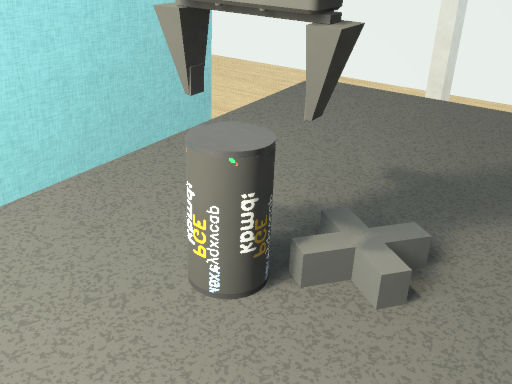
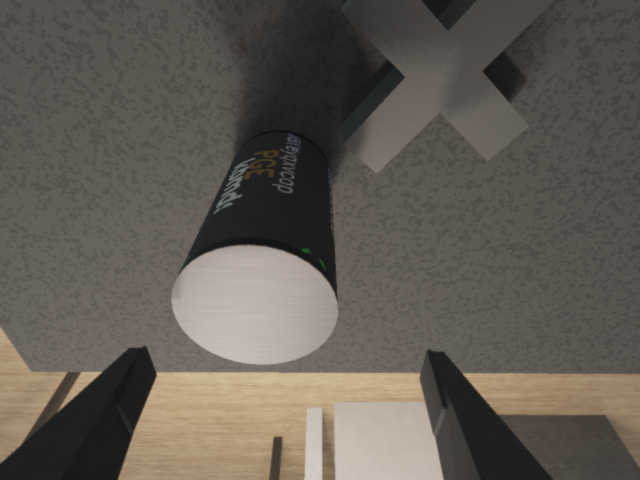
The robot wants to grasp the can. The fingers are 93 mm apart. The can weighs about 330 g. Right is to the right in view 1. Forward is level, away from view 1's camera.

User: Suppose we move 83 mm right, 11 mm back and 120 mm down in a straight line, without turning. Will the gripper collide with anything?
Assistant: Yes.
